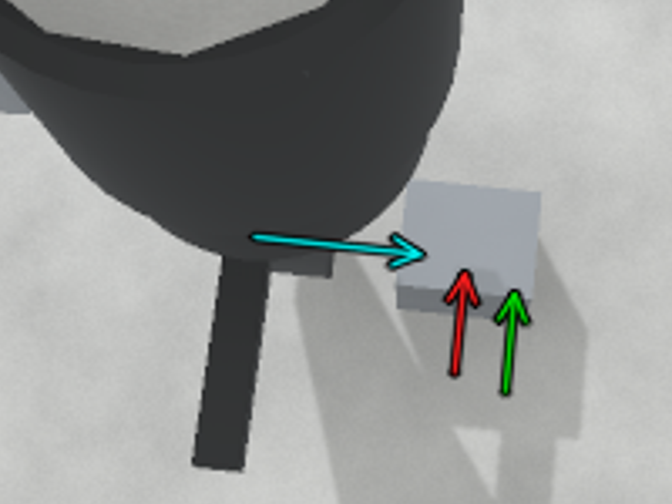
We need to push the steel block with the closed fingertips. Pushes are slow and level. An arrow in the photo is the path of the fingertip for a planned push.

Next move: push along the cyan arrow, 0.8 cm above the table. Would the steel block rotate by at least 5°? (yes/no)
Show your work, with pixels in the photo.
The push goes from (253, 236) to (419, 254).
In the photo, it goes mostly right.
The center of mass is at (467, 252). Projected to the push's height, it's at (466, 258).
The push's line passes through the center of mass.
Pushing right, through the center of mass, slides it with almost no turn.
Answer: no
